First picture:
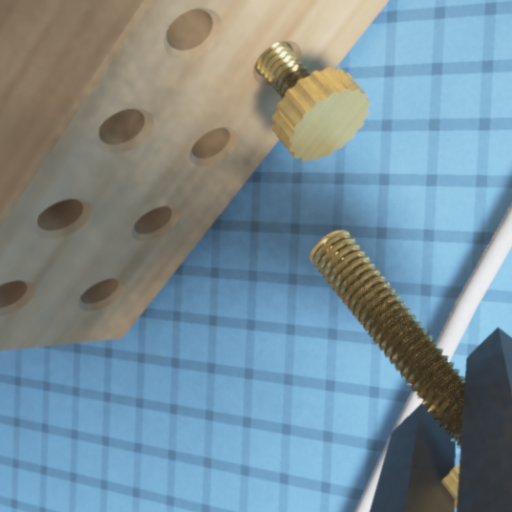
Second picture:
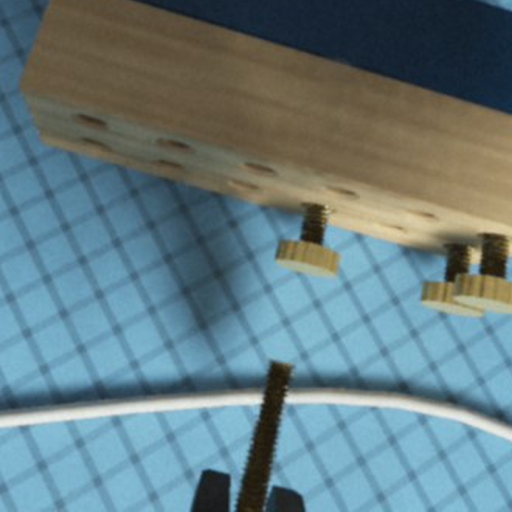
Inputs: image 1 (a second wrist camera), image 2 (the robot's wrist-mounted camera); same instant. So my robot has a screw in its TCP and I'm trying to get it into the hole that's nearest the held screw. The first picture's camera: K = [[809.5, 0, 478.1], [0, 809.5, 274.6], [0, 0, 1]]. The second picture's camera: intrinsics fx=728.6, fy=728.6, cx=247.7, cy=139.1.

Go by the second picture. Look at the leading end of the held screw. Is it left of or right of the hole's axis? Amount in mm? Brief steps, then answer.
Leading end at [281, 362], hole at [339, 193]
Gap along the axis ≈ 35.5 mm
Pushed straight in, it lands at [320, 188]
Its miss has a component of 19.6 px left
Scale that way ≈ 4.86 px/mm
Offset = 19.6 / 4.86 = 4.0 mm
Final answer: Left, 4.0 mm

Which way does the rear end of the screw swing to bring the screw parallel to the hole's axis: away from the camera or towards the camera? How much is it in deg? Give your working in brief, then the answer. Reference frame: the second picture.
If it were straight, the screw would be seen about 89° from end-on
It's seen about 89° from end-on
Its rear end leans 89 - 89 = 0°
Final answer: 0°
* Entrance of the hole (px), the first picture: [193, 34]
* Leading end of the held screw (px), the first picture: [328, 245]
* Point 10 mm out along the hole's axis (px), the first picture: [233, 83]
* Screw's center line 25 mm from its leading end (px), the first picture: [452, 401]
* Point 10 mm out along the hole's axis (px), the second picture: [329, 239]
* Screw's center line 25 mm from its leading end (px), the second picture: [250, 501]
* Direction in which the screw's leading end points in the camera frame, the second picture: [0.24, -0.92, 0.30]
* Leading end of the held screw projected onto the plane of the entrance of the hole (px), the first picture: [179, 58]

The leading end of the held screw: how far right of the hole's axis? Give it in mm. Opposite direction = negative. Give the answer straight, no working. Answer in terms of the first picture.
-3.5

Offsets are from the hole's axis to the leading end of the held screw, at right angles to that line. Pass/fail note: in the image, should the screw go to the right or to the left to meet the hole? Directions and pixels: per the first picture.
To the right
